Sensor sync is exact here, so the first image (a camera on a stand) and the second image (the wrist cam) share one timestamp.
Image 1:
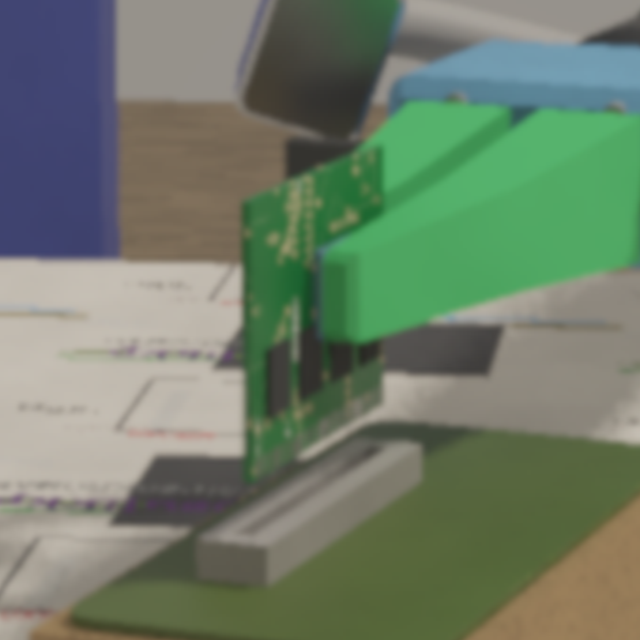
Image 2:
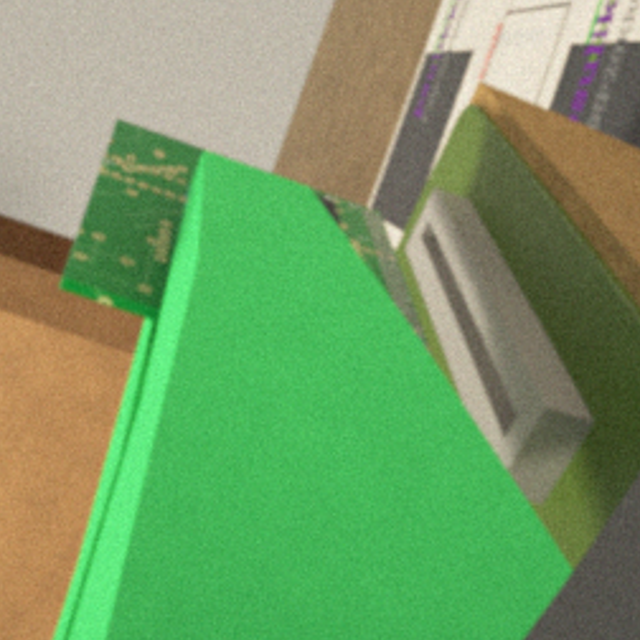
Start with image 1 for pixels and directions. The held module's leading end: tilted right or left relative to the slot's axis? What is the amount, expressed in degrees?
0 degrees
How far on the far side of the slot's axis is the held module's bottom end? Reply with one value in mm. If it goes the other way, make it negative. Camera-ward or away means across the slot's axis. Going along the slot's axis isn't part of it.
-0.2
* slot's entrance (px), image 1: [314, 489]
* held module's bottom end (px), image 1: [316, 442]
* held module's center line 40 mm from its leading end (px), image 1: [315, 218]
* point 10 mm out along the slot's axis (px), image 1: [313, 434]
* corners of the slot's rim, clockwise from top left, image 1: [233, 534], [370, 446], [387, 448], [252, 536]
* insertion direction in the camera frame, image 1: [0.00, 0.98, 0.20]
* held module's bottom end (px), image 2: [408, 295]
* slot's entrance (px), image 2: [460, 309]
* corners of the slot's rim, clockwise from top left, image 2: [428, 219], [517, 416], [504, 438], [420, 236]
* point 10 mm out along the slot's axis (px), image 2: [400, 289]
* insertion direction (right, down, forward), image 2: [0.94, 0.32, 0.14]
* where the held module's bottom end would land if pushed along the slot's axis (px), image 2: [458, 312]
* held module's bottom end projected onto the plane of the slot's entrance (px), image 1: [316, 489]
